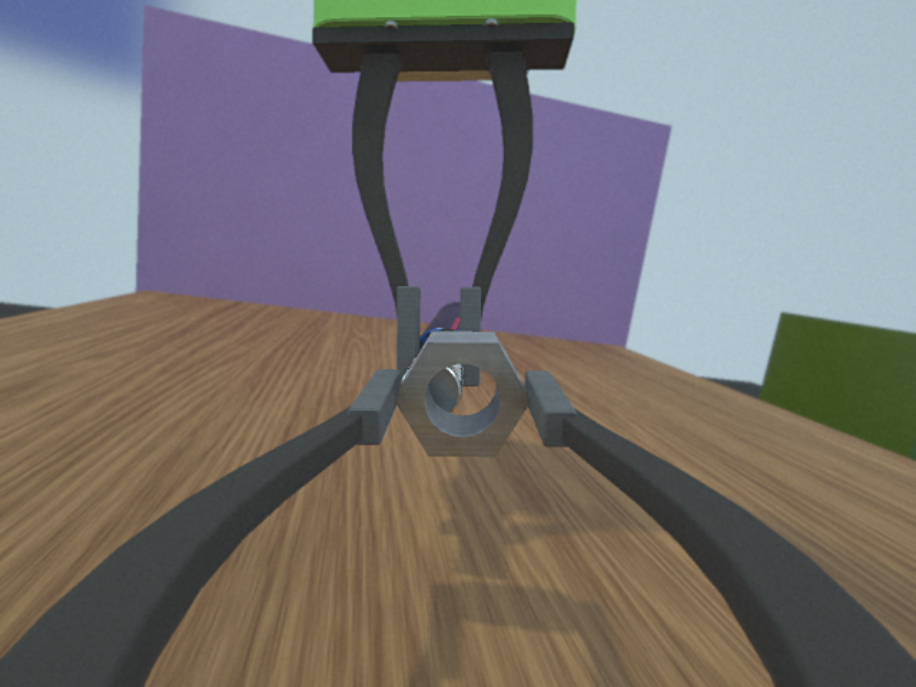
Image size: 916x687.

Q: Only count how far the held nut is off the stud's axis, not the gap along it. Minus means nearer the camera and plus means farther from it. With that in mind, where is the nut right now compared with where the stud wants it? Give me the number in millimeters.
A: -6.7 mm
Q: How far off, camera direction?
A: 6.7 mm too close to the camera.
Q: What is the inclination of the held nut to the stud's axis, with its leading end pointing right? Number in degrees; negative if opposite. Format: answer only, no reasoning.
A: -3
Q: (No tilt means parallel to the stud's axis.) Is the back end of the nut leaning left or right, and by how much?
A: Right, 3°
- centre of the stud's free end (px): (430, 391)
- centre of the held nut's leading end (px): (462, 383)
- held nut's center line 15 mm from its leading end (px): (462, 398)
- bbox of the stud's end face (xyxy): [401, 363, 458, 418]
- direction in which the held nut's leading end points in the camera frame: [0.01, -0.20, 0.98]
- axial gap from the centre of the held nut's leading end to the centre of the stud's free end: 3.9 mm
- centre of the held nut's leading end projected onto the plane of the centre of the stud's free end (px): (463, 379)
